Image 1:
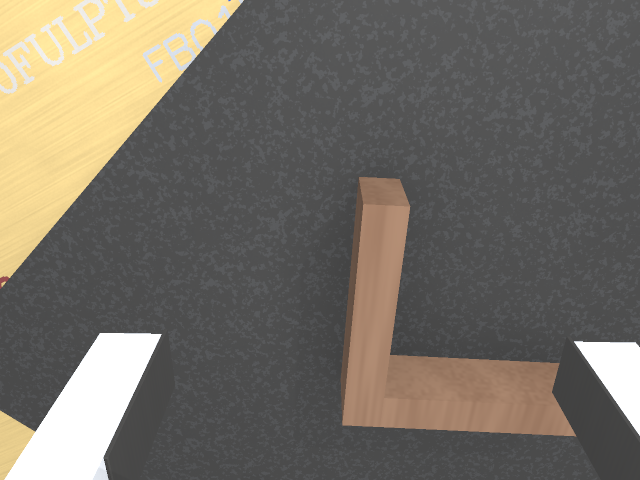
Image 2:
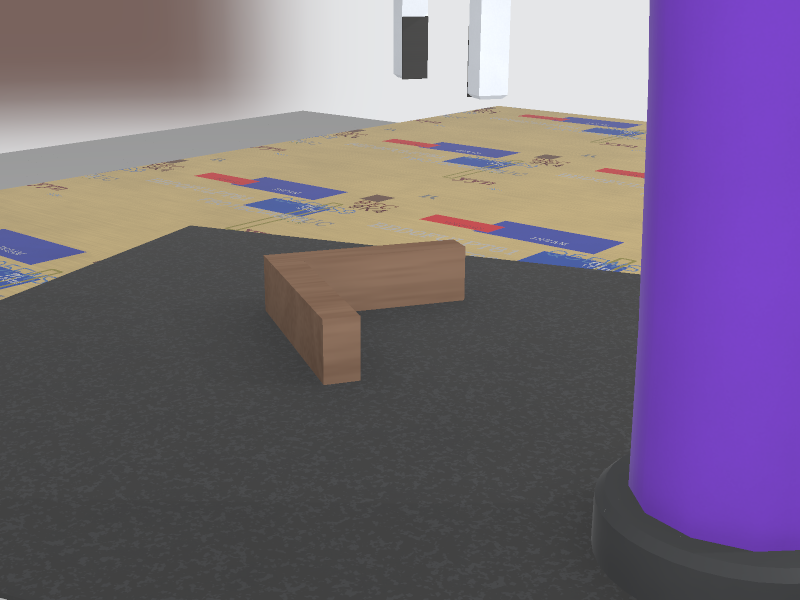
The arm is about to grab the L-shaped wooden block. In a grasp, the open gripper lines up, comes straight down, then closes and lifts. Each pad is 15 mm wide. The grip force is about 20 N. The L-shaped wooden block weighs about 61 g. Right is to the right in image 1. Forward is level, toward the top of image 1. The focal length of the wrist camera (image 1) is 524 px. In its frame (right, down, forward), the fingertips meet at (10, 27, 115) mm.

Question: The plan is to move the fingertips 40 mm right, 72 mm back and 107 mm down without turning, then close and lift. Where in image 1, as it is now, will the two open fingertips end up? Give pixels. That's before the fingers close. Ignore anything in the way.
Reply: (338, 335) and (522, 338)

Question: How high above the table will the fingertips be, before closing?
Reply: 5 mm

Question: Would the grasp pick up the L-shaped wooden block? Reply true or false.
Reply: true

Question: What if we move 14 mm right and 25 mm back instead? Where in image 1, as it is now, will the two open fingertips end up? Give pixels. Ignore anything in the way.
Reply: (243, 442) and (597, 449)

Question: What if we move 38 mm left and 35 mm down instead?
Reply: (69, 276) and (371, 282)
